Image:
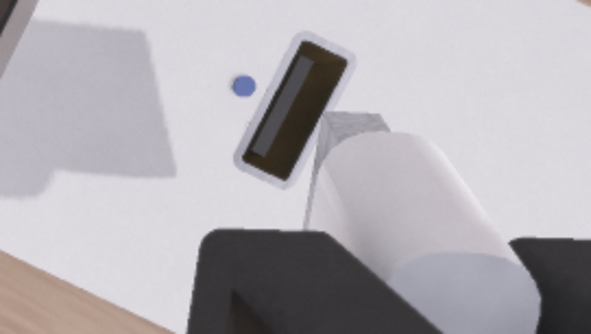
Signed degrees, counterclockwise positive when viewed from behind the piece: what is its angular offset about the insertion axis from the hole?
+23.6
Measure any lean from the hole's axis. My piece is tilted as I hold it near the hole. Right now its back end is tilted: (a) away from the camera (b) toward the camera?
b
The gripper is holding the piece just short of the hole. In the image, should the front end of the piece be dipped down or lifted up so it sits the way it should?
down
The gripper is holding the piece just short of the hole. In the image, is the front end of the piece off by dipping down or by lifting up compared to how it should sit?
up
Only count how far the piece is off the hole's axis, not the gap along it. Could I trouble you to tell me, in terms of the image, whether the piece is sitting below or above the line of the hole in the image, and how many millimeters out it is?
Below, 5.5 mm
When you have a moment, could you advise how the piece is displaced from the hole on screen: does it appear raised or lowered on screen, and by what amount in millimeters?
Lowered, 5.5 mm
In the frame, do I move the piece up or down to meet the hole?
up
